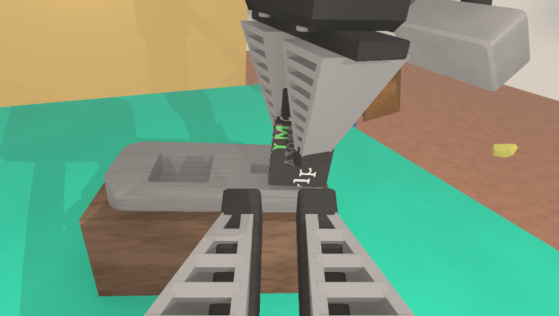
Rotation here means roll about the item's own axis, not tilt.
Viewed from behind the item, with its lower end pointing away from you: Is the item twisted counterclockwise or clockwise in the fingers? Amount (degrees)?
20.5° clockwise
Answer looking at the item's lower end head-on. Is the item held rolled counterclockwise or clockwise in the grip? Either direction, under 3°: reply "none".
Counterclockwise
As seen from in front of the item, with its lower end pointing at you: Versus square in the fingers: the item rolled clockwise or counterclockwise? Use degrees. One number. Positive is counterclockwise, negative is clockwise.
20.5
